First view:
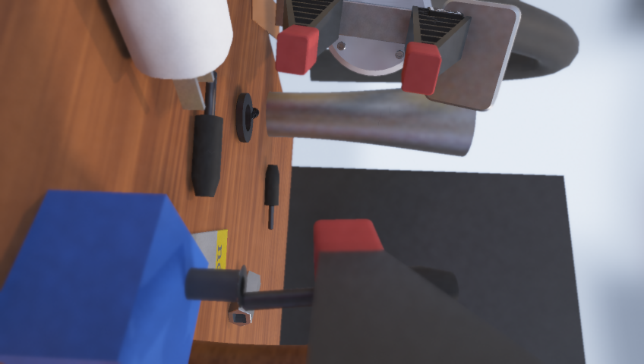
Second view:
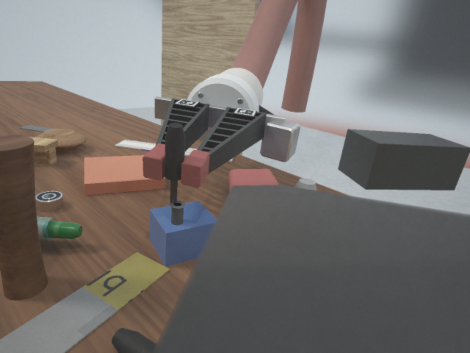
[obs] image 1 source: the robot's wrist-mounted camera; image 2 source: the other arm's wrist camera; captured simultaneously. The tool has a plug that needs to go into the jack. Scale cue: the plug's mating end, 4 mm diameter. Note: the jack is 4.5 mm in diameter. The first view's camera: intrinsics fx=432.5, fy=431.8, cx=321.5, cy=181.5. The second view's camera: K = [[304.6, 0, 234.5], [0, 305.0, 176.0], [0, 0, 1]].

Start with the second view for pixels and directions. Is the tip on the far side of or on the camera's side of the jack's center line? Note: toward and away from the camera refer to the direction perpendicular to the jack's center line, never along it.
Far side
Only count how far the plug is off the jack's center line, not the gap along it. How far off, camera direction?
2.3 mm too far from the camera.
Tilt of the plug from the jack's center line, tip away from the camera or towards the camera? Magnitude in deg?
Away, 8.4°
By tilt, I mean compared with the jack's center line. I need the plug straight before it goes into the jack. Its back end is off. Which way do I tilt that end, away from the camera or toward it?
Away from the camera.
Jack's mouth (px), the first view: (242, 286)
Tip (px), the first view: (242, 301)
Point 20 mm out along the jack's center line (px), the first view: (332, 290)
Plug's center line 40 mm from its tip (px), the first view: (419, 289)
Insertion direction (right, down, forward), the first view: [-1.00, -0.04, 0.04]
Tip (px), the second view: (173, 202)
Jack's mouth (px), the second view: (177, 204)
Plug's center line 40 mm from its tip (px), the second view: (175, 139)
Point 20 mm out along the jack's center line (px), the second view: (178, 172)
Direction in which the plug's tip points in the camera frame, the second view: [-0.13, 0.86, 0.50]
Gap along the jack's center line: 0.3 mm
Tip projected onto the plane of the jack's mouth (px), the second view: (173, 202)
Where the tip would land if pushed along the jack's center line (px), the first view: (241, 301)
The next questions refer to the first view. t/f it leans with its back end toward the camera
false
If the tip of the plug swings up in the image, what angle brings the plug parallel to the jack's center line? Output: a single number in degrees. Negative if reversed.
6.5
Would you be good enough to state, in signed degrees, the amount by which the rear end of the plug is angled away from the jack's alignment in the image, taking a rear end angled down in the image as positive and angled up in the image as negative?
-6.5°
